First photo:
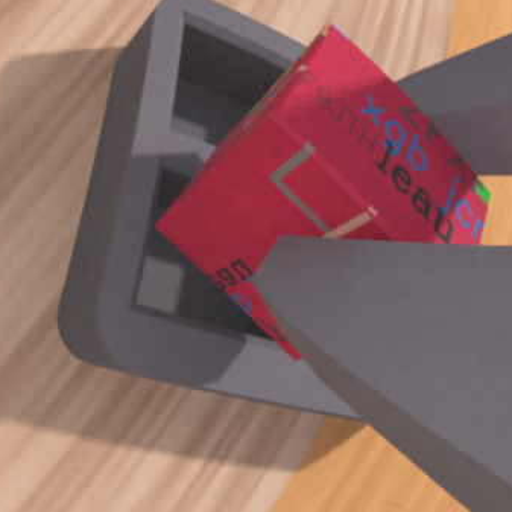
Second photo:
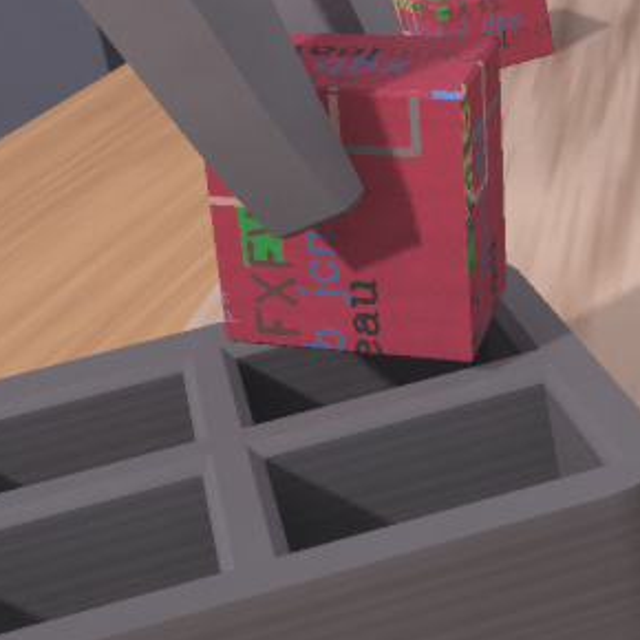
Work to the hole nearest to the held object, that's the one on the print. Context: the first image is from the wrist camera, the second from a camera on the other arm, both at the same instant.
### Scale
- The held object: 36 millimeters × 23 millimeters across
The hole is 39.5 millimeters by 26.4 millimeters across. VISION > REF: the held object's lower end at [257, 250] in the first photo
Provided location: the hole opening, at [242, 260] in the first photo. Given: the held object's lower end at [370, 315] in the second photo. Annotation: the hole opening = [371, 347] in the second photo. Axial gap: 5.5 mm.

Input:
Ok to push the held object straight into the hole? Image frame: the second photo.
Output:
No. Swing the held object's tail end 6.6° left and 5.8° to the far side, pivoting on its leading end. Twist it 28.5° counterclockwise, as seen from its tail end. Then slide it straight in.
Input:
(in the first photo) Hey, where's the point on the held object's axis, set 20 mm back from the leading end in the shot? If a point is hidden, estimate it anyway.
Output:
[320, 211]
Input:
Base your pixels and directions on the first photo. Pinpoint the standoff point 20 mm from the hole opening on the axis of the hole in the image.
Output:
[309, 242]
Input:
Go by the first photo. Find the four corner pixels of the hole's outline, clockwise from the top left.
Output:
[167, 164], [321, 224], [305, 348], [140, 302]
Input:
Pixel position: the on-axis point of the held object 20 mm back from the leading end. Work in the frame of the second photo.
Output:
[360, 190]
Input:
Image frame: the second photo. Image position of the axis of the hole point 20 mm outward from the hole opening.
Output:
[345, 223]
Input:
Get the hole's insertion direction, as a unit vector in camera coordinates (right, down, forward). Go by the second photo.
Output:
[0.19, 0.92, 0.35]
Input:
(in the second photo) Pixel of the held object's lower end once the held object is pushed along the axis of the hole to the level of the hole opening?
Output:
[377, 348]
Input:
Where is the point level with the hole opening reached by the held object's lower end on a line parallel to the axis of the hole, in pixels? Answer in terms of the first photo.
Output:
[240, 254]
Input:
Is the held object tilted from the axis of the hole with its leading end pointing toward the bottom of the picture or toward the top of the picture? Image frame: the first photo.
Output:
down
